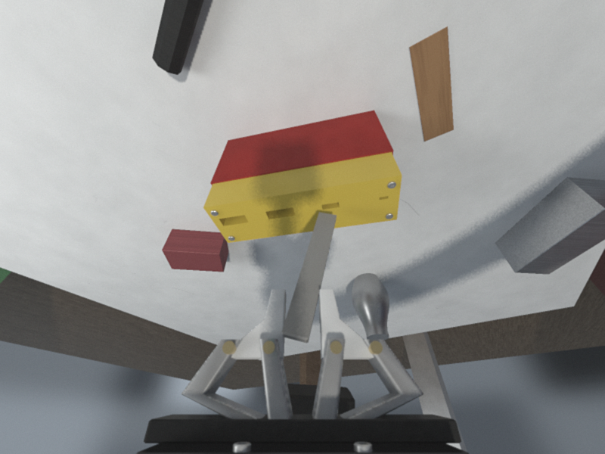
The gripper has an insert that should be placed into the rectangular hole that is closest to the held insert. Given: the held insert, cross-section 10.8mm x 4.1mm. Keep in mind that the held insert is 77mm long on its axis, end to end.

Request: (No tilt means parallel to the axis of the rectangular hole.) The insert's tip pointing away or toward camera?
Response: away

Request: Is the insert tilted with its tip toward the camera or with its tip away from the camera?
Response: It's tilted 7° with its tip away from the camera.

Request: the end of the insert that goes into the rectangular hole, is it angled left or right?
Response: right

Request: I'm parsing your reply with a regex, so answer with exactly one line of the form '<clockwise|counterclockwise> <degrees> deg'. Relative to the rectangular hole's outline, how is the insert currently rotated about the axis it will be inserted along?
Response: clockwise 12 deg

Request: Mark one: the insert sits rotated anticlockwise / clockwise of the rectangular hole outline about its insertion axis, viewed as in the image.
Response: clockwise

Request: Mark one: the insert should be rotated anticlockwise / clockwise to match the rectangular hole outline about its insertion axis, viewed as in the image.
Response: anticlockwise

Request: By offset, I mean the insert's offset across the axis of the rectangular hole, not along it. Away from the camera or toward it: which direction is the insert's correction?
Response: Away from the camera.

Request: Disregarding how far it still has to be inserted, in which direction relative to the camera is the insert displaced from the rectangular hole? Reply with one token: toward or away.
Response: toward

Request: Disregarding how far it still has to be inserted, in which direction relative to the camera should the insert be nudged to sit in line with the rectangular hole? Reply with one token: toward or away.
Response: away

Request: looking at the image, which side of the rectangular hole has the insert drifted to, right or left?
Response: left

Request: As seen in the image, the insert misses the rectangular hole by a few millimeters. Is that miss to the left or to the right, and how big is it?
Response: To the left, 2 mm
